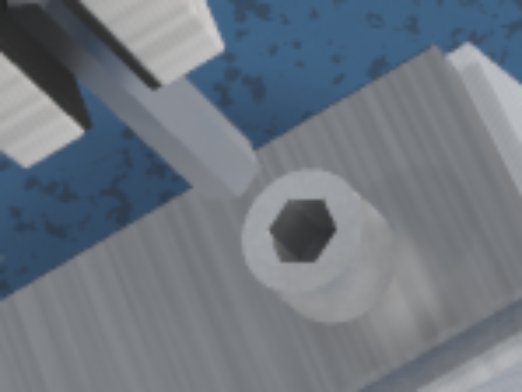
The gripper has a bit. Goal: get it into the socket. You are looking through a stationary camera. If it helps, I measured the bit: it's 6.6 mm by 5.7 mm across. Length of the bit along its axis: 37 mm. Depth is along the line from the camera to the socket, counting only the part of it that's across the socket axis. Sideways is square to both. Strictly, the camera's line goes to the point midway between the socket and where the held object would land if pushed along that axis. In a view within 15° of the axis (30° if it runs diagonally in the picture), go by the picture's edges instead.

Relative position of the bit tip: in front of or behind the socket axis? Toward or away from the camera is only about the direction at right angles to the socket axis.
behind
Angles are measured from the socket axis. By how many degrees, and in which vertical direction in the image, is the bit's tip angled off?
2° down
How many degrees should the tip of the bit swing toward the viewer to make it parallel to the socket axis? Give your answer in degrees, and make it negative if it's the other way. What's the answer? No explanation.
-4
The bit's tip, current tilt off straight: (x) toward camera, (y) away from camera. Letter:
x
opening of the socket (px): (301,230)
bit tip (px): (229,171)
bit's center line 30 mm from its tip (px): (72,19)
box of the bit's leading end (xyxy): [199, 142, 261, 201]
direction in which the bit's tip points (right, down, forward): [0.43, 0.48, 0.76]
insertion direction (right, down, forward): [0.41, 0.43, 0.81]
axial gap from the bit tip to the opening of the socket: 12.3 mm
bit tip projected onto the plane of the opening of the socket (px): (283,219)
